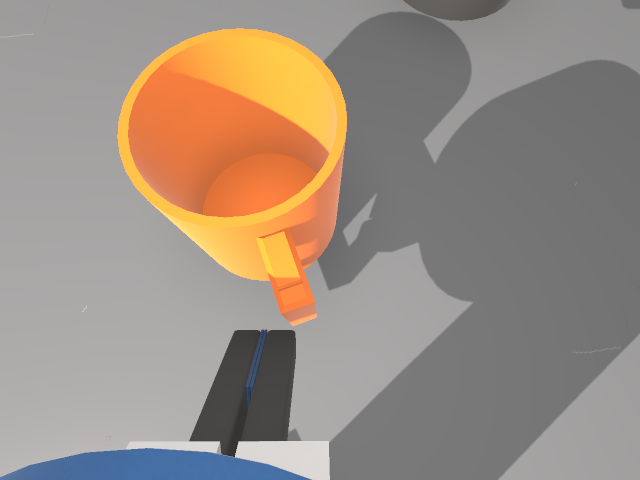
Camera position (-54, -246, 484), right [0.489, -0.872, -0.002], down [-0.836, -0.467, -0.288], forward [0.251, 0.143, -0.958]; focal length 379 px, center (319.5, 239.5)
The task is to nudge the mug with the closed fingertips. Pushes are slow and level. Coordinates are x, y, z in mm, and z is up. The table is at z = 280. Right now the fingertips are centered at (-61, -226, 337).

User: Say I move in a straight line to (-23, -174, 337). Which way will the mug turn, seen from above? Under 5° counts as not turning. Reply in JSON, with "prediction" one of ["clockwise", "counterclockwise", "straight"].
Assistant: {"prediction": "clockwise"}
